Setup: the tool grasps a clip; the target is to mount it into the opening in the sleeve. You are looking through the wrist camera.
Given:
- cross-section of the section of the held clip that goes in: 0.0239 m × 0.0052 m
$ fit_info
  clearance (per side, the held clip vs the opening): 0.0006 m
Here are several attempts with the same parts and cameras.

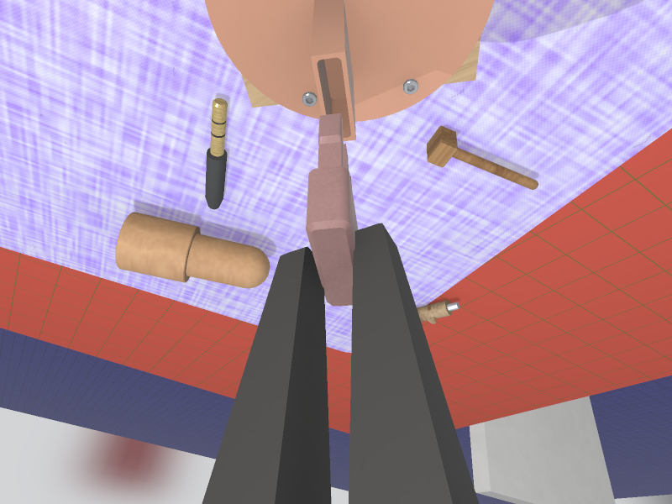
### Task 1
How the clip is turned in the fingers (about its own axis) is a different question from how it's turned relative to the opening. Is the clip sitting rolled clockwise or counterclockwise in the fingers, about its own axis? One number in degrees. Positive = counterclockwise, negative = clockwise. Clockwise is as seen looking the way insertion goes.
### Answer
-19

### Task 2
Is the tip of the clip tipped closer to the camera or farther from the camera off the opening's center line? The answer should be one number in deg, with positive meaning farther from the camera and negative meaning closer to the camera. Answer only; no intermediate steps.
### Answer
0

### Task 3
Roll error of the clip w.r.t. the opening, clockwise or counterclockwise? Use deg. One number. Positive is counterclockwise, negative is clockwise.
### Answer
0
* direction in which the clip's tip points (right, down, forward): [0.00, -0.79, 0.62]

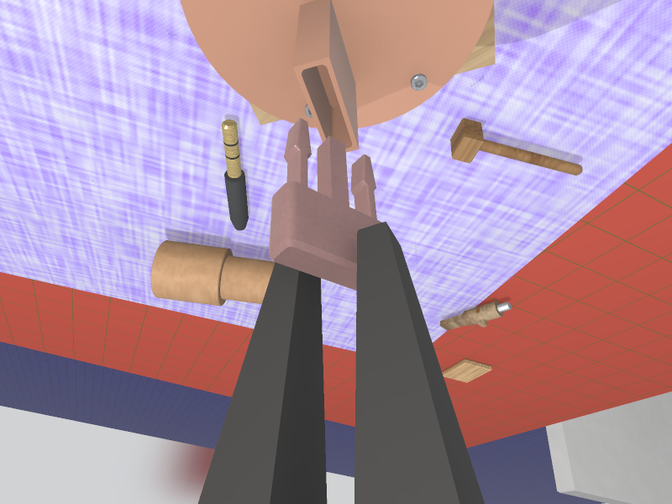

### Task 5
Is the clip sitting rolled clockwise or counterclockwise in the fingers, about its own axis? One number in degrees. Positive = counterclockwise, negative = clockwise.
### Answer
+26

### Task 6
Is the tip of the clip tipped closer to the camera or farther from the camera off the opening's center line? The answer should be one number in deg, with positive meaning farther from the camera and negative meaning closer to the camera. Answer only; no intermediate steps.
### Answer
-4

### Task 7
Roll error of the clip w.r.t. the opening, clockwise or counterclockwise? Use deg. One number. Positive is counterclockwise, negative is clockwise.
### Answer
+36
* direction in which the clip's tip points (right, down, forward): [-0.04, -0.83, 0.56]
